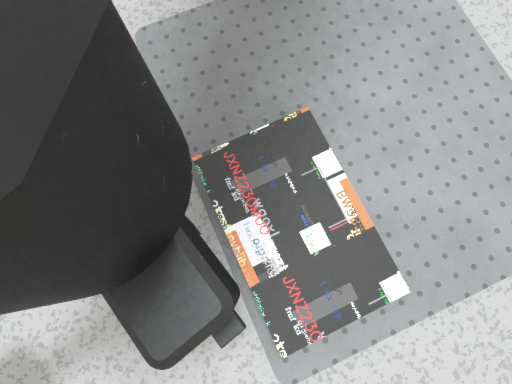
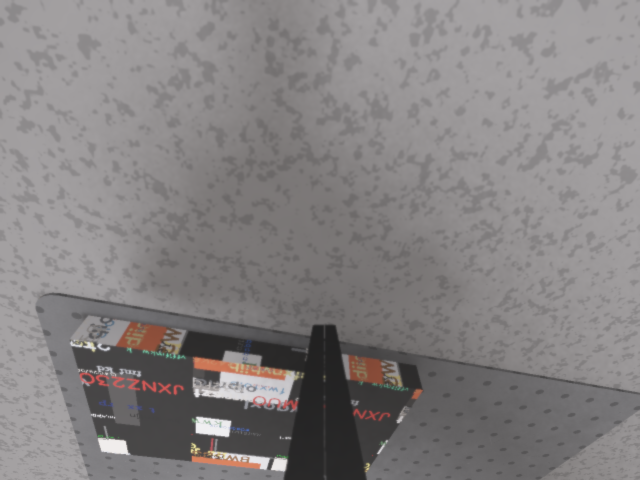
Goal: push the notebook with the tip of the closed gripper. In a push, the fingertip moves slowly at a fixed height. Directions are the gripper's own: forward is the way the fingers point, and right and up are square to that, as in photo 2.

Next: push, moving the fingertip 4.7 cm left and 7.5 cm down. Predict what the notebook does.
It slides along with almost no turn.

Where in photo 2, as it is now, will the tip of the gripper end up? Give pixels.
[236, 426]

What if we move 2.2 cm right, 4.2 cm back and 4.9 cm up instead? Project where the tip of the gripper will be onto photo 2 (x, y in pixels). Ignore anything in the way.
[421, 329]
